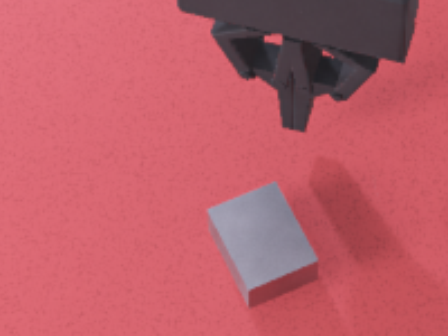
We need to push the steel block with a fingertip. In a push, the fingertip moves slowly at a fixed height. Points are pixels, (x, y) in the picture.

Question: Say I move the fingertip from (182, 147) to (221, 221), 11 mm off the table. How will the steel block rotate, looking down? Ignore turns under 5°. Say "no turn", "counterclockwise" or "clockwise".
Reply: counterclockwise
